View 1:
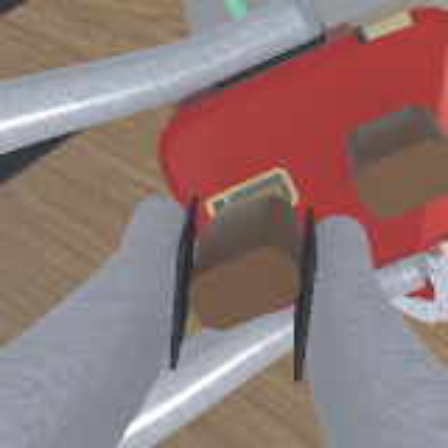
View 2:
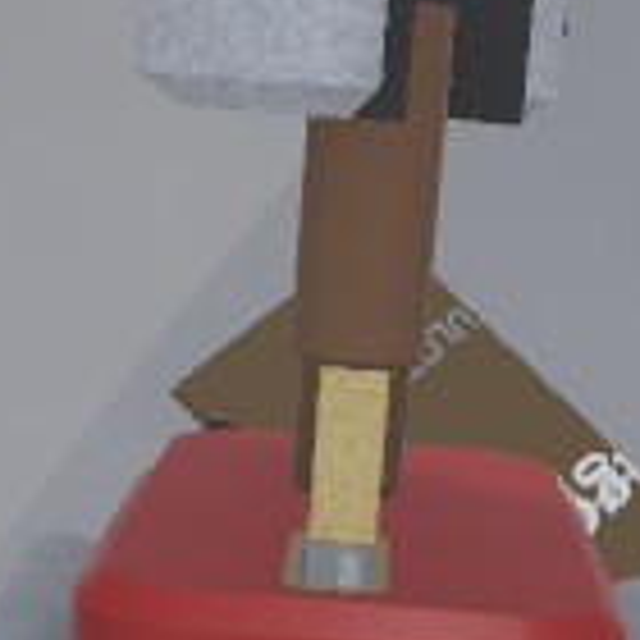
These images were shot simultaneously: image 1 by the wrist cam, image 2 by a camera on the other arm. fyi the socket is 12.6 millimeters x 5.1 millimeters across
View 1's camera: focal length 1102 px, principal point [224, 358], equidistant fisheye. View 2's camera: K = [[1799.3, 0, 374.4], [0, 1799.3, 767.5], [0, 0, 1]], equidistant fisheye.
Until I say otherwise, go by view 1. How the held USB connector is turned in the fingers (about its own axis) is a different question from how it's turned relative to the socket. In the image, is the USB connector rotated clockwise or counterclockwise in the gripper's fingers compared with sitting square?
counterclockwise

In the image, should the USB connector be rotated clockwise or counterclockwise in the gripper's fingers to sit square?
clockwise

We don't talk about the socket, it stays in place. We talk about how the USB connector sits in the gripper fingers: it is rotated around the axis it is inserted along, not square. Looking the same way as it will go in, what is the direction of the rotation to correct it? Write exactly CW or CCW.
CW
